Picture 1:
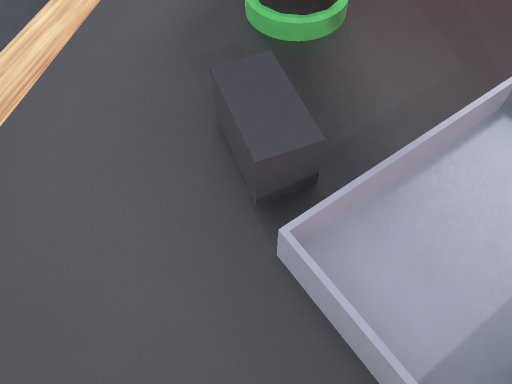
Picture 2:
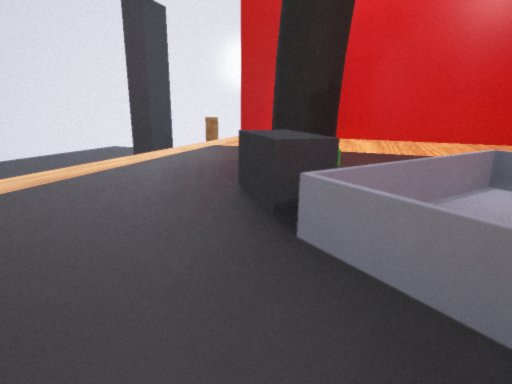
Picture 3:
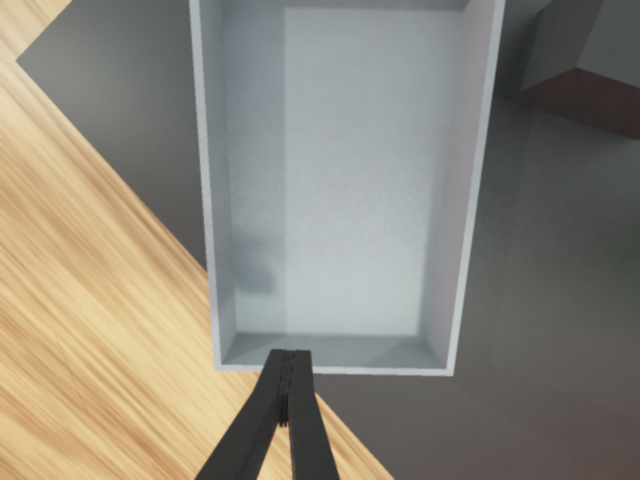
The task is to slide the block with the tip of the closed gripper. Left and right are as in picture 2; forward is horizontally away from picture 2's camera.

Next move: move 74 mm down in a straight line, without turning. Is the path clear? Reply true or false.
false
